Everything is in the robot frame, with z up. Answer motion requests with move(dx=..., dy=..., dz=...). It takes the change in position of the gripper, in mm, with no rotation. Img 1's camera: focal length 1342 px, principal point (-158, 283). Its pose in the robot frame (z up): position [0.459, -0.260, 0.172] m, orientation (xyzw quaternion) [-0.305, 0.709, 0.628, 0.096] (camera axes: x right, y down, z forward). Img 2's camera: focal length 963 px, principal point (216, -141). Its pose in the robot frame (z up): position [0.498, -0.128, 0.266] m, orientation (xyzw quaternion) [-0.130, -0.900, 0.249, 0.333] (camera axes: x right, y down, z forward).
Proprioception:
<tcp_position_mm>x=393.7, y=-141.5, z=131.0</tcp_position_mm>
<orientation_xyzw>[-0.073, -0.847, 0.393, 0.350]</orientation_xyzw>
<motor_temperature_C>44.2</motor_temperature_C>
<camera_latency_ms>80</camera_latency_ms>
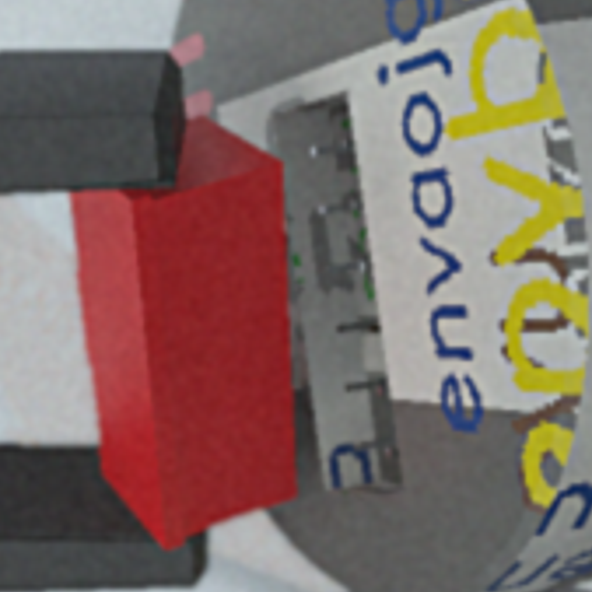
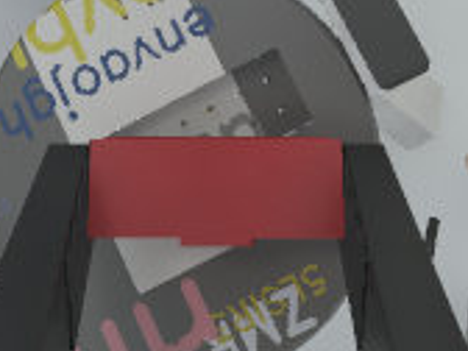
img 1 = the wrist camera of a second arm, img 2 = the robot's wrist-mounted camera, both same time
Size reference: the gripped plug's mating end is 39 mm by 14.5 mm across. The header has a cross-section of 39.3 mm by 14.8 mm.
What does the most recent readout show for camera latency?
80 ms
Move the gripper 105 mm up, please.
move(dx=0.0, dy=0.0, dz=105.0)
